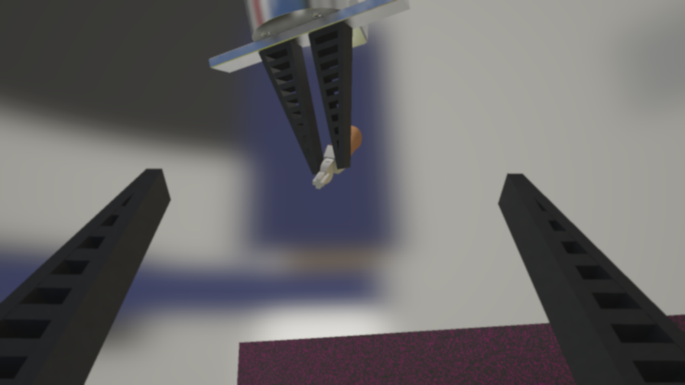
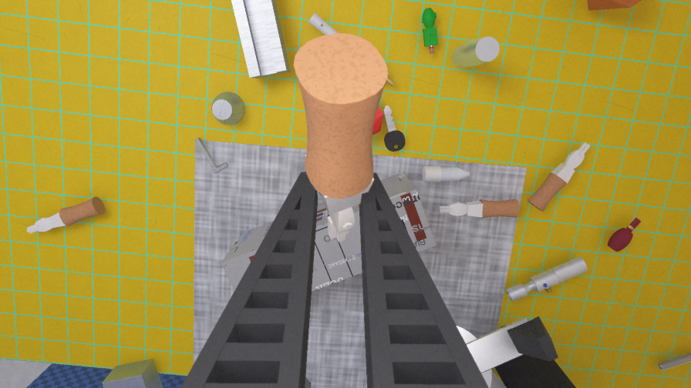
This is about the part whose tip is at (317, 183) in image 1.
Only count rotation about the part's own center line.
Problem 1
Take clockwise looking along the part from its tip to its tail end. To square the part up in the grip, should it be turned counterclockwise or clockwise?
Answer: Counterclockwise
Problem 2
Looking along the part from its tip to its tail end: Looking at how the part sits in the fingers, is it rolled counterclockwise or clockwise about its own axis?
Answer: Clockwise
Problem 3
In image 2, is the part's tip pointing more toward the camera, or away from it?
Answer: Away
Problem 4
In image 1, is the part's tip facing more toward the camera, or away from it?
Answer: Toward
